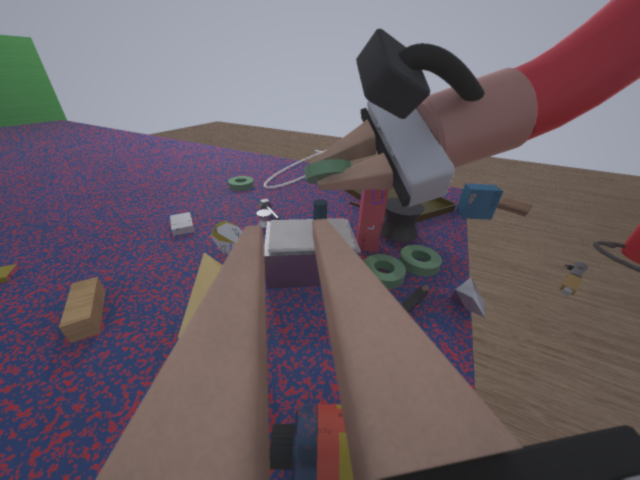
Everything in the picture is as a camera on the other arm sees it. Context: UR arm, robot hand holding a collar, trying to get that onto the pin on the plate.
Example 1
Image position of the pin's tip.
(320,202)
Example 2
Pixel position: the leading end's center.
(329,178)
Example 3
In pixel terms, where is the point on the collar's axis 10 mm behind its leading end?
(328,168)
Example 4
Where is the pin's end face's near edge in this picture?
(320,205)
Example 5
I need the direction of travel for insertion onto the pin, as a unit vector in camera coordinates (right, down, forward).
[-0.03, 0.85, 0.52]
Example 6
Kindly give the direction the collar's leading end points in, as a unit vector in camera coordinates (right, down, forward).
[0.09, 0.99, -0.04]
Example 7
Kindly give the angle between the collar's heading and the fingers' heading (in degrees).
78°
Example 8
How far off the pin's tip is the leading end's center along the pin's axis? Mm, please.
23.5 mm
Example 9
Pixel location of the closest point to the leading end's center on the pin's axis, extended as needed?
(321,179)
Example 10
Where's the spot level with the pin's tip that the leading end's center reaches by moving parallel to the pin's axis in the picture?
(328,201)
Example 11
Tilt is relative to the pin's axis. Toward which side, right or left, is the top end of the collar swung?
left
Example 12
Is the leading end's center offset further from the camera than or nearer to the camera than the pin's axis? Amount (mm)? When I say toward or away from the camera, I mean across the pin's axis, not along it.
Unclear from this view: somewhere between 1.0 mm nearer and 9.0 mm further. I'd look again from closer, or from another side.
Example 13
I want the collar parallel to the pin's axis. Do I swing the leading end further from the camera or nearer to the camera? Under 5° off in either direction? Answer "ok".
further
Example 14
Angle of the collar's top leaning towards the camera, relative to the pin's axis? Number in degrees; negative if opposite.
-34
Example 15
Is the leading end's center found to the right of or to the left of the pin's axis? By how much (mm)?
right, 7.5 mm
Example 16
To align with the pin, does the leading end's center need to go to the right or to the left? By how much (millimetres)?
left, 7.5 mm
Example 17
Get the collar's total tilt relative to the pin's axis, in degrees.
35°
